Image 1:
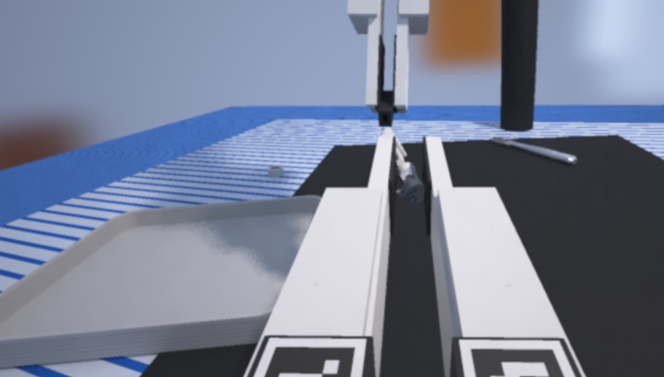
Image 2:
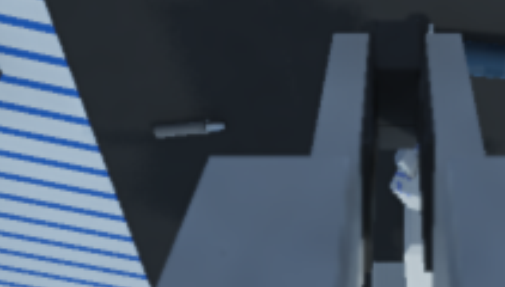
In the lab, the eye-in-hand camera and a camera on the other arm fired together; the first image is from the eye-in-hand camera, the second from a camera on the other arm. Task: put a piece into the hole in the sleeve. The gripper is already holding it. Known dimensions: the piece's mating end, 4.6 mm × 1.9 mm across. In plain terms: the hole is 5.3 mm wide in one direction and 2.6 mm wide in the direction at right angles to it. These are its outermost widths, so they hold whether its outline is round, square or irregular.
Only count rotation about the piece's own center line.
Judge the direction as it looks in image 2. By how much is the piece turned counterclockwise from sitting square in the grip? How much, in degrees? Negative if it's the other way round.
-25
